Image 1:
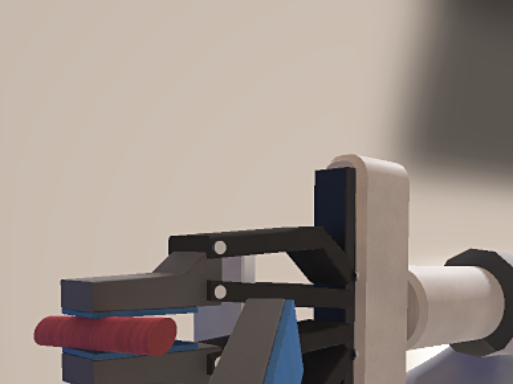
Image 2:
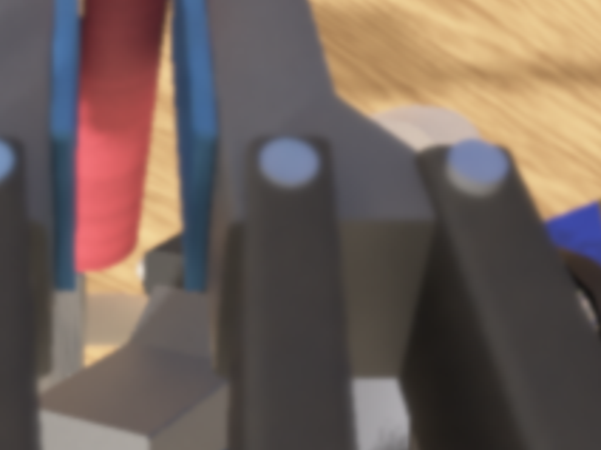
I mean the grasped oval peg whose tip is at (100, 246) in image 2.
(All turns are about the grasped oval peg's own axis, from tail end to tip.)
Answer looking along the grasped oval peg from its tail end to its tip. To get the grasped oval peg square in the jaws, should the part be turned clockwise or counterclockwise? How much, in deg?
clockwise, 32°

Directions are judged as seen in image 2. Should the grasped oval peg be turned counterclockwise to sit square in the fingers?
no

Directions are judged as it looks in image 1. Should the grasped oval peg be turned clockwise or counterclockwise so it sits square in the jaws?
counterclockwise
